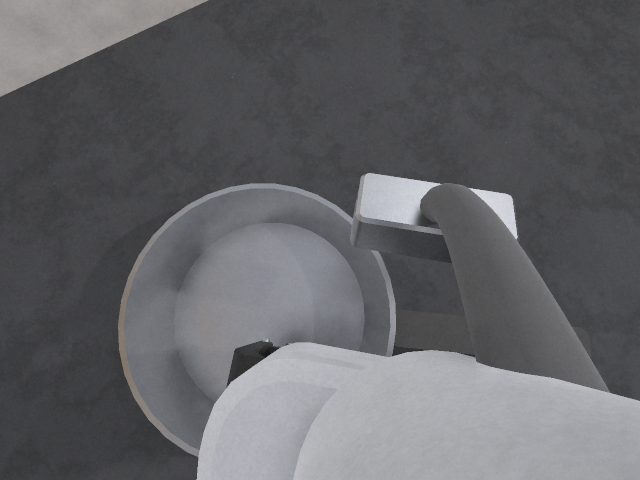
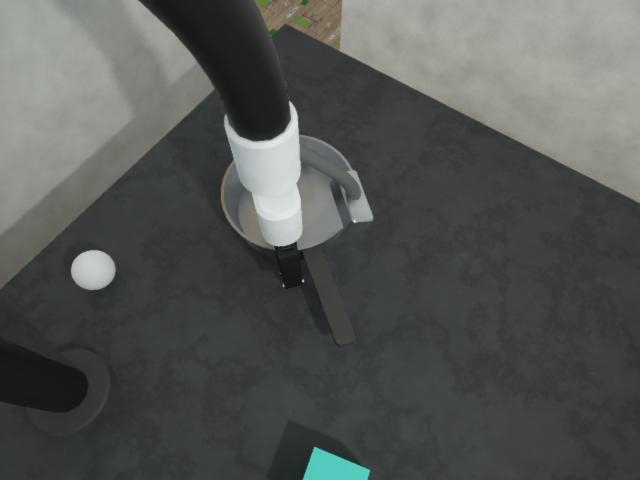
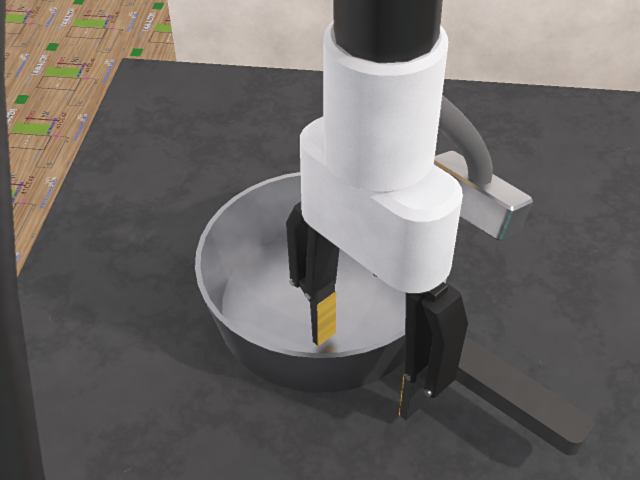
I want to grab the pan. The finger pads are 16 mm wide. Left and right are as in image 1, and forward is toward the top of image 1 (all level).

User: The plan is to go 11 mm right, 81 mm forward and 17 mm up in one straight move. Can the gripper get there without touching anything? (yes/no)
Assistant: no
